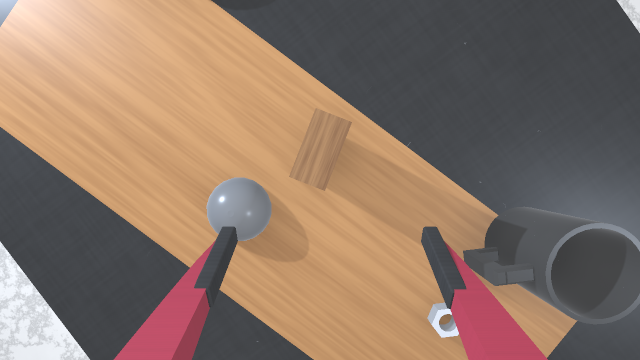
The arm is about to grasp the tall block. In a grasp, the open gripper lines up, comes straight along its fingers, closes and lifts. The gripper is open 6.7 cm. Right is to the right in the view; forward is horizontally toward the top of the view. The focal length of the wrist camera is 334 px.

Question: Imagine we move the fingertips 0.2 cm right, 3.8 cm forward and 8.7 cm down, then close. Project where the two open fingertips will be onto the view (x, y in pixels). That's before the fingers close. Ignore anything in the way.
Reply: (278, 144) and (387, 143)

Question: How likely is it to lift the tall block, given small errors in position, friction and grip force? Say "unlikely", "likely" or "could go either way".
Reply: unlikely

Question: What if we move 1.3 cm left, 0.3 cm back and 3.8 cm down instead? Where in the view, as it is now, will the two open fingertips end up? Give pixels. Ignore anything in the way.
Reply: (232, 223) and (372, 223)

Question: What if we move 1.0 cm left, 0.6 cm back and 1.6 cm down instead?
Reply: (225, 240) and (386, 240)

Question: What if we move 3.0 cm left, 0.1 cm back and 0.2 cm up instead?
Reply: (152, 236) and (337, 237)

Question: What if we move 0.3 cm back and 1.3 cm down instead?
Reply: (246, 235) and (412, 235)

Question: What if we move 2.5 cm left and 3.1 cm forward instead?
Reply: (167, 148) and (352, 147)

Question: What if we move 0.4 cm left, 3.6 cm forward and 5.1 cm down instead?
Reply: (256, 144) and (387, 143)

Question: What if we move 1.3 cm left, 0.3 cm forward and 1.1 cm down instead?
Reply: (211, 220) and (379, 220)

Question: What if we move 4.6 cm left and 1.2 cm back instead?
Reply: (115, 266) and (295, 266)
